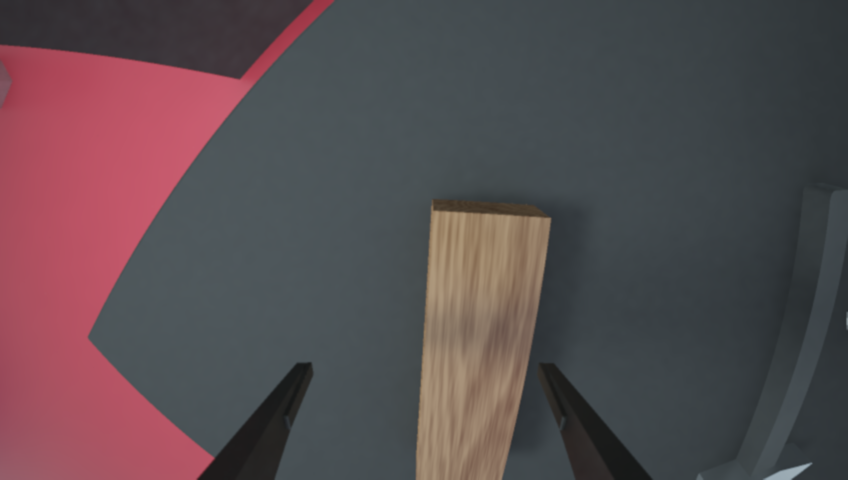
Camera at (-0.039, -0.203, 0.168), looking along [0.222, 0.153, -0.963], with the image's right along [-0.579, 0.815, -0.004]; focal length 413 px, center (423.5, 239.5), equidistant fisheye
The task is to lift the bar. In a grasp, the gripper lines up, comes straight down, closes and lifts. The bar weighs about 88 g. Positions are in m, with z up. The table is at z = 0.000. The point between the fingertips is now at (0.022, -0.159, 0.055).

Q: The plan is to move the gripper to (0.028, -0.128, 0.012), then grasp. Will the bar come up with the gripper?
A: Yes
